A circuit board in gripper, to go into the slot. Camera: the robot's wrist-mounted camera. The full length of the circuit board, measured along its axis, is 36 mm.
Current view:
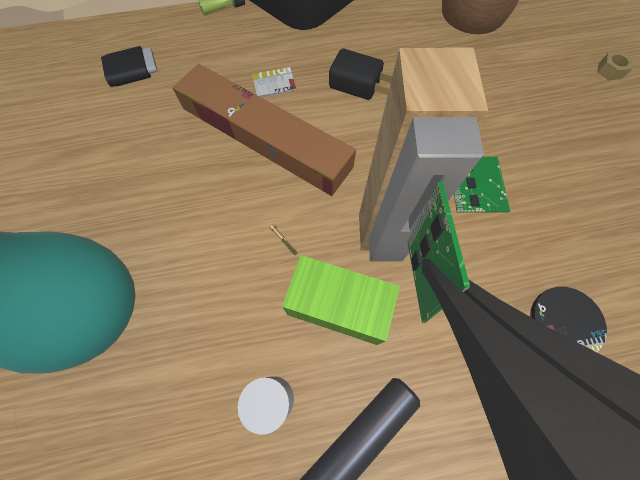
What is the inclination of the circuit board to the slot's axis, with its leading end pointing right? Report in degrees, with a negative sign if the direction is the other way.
-4.2
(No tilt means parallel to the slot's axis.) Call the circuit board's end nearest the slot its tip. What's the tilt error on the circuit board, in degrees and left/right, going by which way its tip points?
4.2° left
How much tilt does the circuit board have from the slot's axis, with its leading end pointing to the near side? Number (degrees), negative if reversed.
-4.3
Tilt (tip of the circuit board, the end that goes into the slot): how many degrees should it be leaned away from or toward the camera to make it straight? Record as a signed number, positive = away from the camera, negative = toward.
-4.3°
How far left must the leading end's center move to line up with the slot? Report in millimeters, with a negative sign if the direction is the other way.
0.5
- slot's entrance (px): [419, 208]
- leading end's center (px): [422, 216]
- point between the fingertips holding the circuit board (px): [429, 263]
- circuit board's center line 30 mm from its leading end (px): [438, 291]
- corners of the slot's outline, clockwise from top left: [434, 176], [444, 176], [409, 231], [402, 231]
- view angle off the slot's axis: 64.6°
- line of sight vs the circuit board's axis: 61.8°
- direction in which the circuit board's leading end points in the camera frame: [-0.05, -0.89, 0.45]
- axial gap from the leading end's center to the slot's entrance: 3.4 mm
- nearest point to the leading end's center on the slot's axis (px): [420, 216]
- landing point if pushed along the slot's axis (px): [421, 208]
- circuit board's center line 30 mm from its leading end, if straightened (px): [431, 293]
